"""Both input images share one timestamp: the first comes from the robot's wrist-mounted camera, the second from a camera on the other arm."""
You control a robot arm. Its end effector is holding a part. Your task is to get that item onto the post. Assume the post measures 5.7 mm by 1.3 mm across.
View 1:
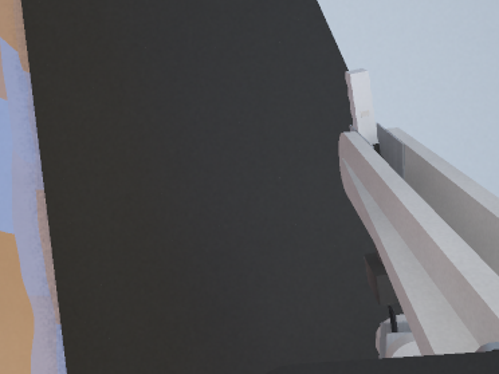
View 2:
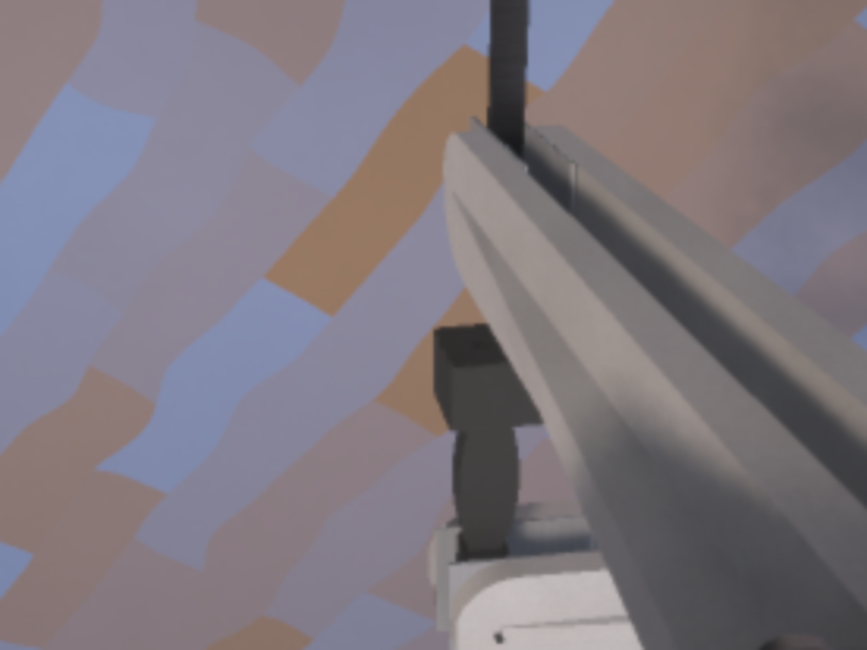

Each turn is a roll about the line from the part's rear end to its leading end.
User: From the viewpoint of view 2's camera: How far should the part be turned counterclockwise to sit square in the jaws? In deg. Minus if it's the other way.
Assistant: 0
